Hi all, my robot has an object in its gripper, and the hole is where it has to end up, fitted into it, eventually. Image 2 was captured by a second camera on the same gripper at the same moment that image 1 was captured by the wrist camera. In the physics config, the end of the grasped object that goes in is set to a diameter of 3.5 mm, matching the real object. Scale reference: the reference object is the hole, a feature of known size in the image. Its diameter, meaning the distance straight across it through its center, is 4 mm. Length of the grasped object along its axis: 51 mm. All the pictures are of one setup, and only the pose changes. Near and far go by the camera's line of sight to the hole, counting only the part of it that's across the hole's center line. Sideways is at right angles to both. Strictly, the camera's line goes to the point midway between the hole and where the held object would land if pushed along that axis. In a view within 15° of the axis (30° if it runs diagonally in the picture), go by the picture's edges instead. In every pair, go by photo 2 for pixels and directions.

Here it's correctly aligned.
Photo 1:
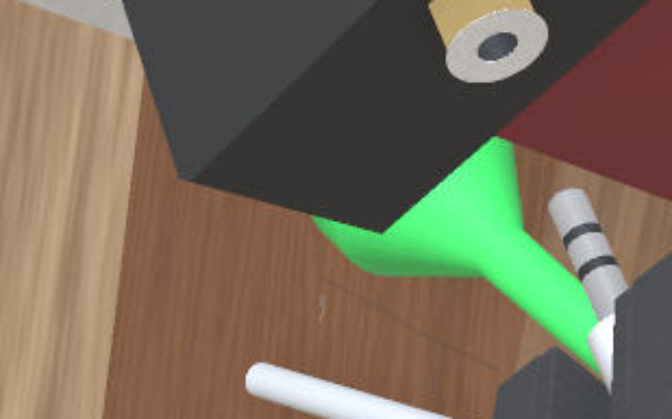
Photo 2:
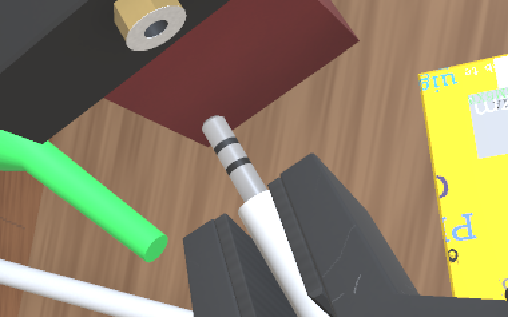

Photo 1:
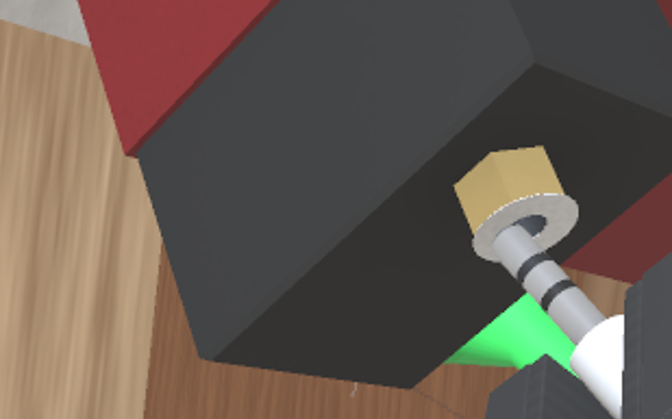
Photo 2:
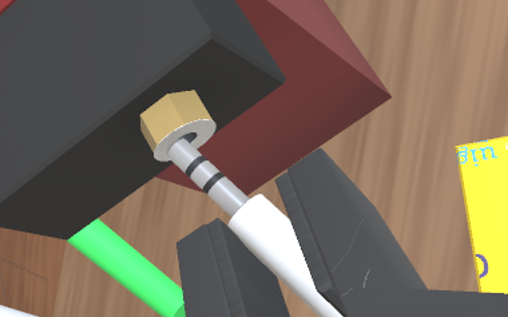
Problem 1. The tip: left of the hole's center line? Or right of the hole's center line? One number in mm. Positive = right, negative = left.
-1.7

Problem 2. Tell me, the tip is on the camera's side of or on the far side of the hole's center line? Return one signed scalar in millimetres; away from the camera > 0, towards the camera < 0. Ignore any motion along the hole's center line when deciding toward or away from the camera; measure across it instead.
-1.5

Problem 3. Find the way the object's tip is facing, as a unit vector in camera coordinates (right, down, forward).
[-0.62, -0.67, 0.41]

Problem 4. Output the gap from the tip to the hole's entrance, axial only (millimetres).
0.5 mm

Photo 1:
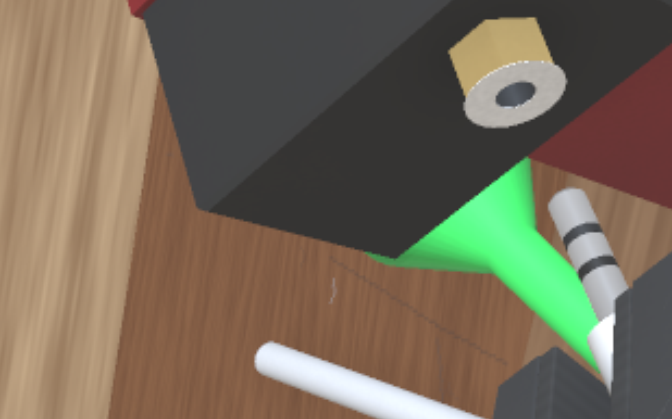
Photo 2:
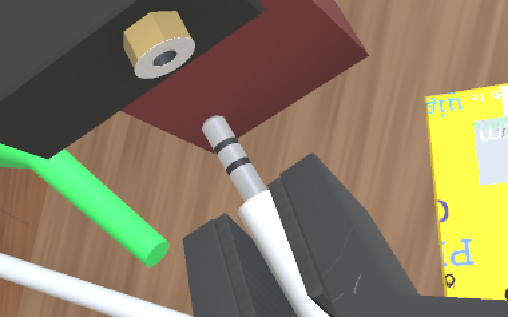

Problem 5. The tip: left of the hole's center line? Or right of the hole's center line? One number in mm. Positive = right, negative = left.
+1.7

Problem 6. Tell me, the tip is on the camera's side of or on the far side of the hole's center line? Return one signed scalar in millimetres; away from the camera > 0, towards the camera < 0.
-3.3

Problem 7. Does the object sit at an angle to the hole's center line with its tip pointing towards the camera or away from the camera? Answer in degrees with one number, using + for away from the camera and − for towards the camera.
+0.9

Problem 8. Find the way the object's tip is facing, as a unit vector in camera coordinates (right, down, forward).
[-0.38, -0.82, 0.43]

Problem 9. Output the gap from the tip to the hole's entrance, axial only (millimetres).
14.0 mm

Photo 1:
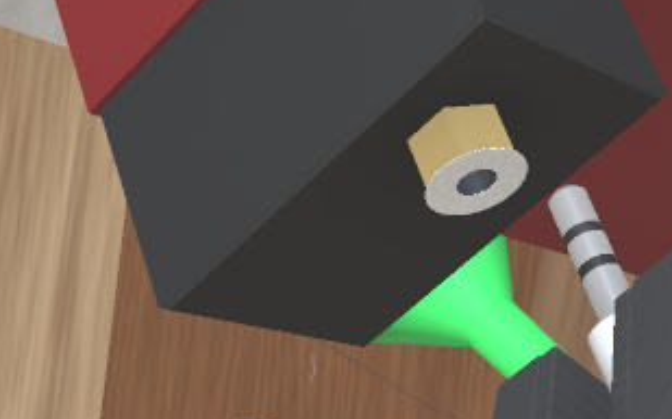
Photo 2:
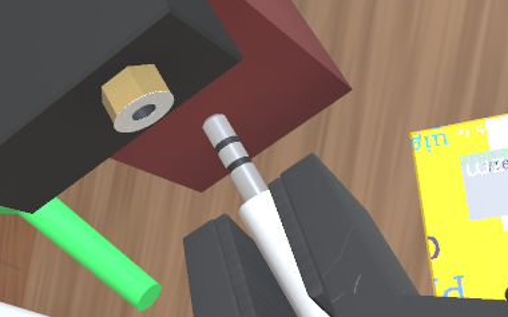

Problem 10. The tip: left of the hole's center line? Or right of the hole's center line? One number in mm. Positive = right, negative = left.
+7.9

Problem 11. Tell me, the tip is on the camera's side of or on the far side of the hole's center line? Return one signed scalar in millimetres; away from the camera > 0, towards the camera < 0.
-3.1

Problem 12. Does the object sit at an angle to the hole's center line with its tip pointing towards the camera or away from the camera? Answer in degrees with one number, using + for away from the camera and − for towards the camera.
-1.3

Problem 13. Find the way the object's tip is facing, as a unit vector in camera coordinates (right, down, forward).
[-0.38, -0.83, 0.41]

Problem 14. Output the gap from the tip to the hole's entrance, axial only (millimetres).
7.8 mm
